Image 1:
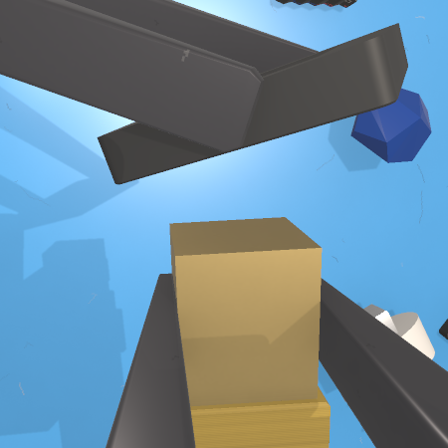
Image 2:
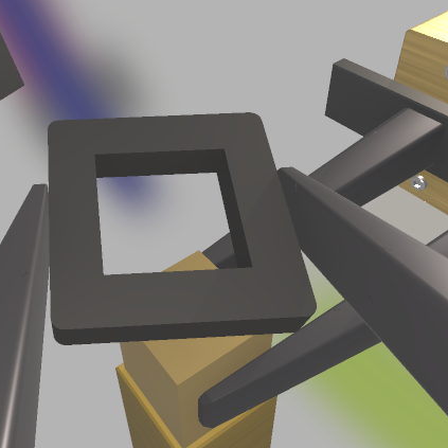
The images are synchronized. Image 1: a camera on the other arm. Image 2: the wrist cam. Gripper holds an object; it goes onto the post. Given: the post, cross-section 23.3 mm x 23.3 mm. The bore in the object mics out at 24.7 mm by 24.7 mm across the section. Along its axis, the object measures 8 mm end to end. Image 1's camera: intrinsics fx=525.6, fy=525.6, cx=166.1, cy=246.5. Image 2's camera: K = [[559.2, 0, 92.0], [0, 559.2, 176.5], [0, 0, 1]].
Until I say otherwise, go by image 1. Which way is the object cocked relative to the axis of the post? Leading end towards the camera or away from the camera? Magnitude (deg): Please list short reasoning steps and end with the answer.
If it were straight, the object would be seen about 87° from end-on
It's seen about 84° from end-on
Its tail end leans 87 - 84 = 3° towards the camera, so its leading end points away from the camera
Answer: away, 3°
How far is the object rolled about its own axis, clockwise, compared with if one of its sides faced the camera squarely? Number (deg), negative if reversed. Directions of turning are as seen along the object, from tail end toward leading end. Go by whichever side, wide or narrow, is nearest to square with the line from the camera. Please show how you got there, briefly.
Across its leading end, its midline runs from [166, 155] to [404, 80]
Square to the camera, that would run from [156, 161] to [400, 77]
So it's rolled about 16° clockwise
Answer: 16
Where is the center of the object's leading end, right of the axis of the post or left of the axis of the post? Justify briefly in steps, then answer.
Leading end at [271, 122], post at [236, 234]
Gap along the axis ≈ 19.2 mm
Pushed straight on, it lands at [270, 231]
Its miss has a component of 34.2 px right
Scale that way ≈ 5.64 px/mm
Offset = 34.2 / 5.64 = 6.1 mm
Answer: right
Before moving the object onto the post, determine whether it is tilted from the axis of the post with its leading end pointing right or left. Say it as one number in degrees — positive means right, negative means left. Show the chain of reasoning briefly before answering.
Leading end at [271, 122]
10 mm back along its center line: [253, 63]
If it were straight, that would be at [271, 60]
The difference has a component of 17.7 px left
At about 6.15 px/mm, that's 17.7 / 6.15 = 2.9 mm
Its tail end leans asin(2.9 / 10) = 17° that way, so its leading end points right
Answer: 17
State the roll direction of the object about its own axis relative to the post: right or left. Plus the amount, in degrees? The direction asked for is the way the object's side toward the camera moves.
left, 28°
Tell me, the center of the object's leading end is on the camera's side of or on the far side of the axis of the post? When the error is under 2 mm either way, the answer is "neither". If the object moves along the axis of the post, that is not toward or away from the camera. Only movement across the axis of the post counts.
neither
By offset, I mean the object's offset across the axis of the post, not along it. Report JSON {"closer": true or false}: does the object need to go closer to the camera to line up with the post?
{"closer": true}
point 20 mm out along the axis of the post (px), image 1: [235, 119]
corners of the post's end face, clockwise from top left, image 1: [169, 223], [285, 217], [321, 247], [175, 256]
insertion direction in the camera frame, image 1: [0.05, 0.96, 0.27]
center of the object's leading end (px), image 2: [163, 229]
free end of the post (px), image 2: [189, 310]
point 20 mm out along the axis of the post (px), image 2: [185, 244]
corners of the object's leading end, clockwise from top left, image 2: [49, 145], [250, 136], [304, 332], [53, 346]
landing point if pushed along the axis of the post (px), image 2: [169, 291]
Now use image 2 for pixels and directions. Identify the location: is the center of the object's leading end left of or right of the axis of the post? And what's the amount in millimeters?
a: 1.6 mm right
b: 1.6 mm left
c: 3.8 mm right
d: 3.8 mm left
d
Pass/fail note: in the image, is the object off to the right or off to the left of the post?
Off to the left
